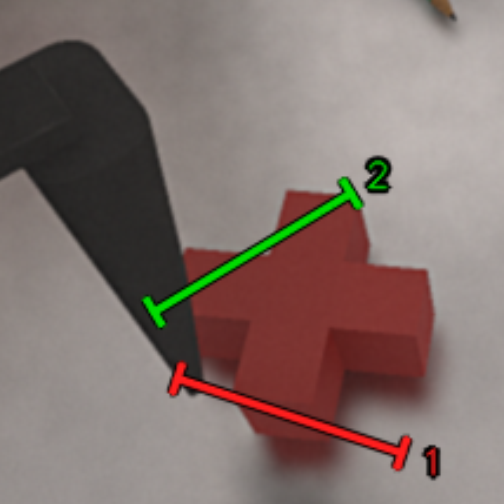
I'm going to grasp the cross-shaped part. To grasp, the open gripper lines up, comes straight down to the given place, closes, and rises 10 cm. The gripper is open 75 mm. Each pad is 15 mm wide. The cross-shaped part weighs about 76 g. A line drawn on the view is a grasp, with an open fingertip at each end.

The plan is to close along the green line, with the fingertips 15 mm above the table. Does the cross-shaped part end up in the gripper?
No
